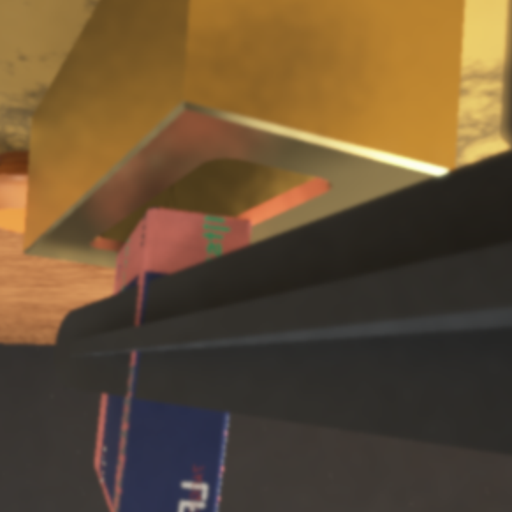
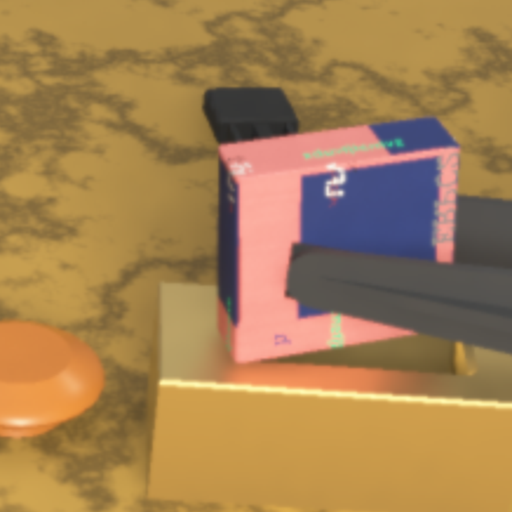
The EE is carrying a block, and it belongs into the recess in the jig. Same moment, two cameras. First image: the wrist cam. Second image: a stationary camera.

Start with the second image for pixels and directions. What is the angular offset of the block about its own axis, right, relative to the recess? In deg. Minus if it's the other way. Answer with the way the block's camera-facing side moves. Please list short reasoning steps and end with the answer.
Across its leading end, its midline runs from (225,345) to (437,310)
Matched to the recess, that would run from (221,329) to (444,326)
So it's rolled about 15° right
Final answer: 15

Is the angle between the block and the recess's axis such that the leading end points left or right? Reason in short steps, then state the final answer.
Leading end at (333,328)
50 mm back along its center line: (339,151)
If it were straight, that would be at (359,153)
The difference has a component of 20.6 px left
At about 4.18 px/mm, that's 20.6 / 4.18 = 4.9 mm
Its tail end leans asin(4.9 / 50) = 6° that way, so its leading end points right
Final answer: Right

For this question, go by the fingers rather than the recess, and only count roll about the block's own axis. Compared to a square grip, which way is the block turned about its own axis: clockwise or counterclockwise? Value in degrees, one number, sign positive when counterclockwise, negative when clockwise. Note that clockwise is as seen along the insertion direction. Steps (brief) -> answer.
Across its leading end, its midline runs from (225,345) to (437,310)
Square in the fingers, that would run from (222,318) to (445,337)
So it's rolled about 25° counterclockwise
Final answer: 25

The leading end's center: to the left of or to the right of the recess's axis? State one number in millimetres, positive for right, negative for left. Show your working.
Leading end at (333,328), recess at (352,341)
Gap along the axis ≈ 3.0 mm
Pushed straight in, it lands at (331,337)
Its miss has a component of 21.0 px left
Scale that way ≈ 3.99 px/mm
Offset = 21.0 / 3.99 = 5.3 mm
Final answer: -5.3
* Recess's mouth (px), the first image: (188,221)
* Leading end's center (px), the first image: (171,241)
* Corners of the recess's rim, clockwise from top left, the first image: (95,245), (221,161), (325,185), (169,257)
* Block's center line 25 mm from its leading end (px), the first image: (157,365)
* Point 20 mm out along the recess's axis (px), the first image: (182,323)
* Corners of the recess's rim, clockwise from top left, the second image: (236,313), (461,328), (471,371), (238,355)
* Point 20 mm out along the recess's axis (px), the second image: (362,274)
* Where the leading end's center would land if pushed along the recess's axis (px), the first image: (172,226)
